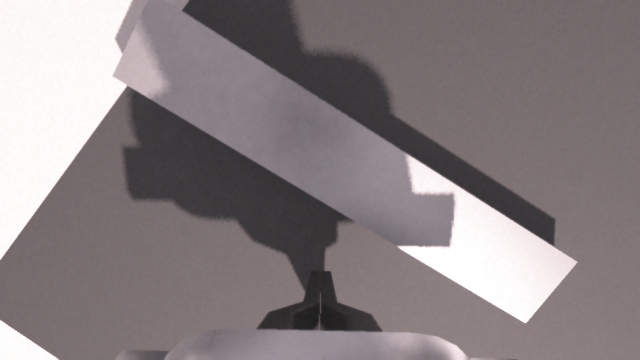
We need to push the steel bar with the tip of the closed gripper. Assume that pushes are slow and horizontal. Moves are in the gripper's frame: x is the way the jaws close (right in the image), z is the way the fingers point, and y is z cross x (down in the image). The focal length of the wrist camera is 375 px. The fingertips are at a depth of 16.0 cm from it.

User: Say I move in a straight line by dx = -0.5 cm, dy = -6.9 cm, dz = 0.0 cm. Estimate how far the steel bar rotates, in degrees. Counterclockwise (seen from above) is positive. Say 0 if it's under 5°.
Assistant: -16
